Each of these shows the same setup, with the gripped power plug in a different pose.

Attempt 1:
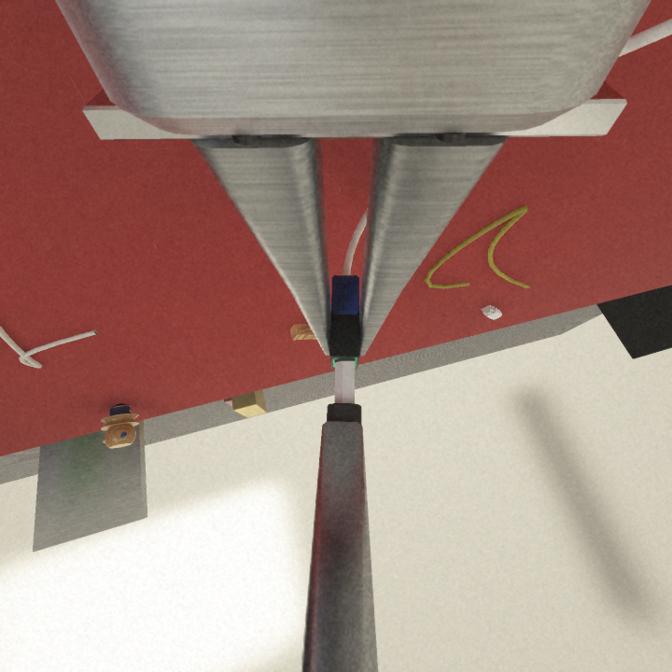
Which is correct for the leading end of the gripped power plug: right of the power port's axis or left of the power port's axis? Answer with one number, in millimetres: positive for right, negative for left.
0
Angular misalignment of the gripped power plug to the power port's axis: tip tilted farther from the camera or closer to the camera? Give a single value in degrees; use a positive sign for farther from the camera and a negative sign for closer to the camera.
0
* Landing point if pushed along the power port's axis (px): (344, 363)

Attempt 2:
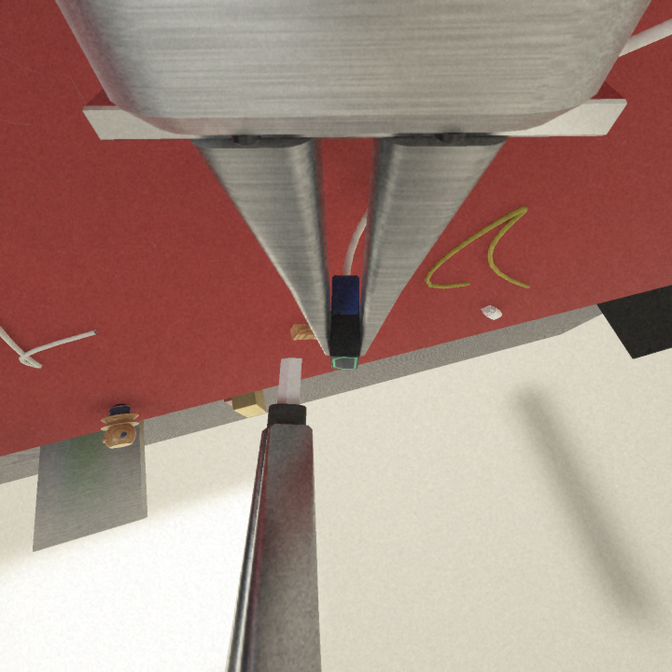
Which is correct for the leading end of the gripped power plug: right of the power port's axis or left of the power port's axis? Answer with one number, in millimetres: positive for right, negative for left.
-23
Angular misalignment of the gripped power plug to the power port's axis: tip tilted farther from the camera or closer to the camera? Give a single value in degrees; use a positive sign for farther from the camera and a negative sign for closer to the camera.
0
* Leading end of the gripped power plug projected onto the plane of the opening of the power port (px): (292, 356)
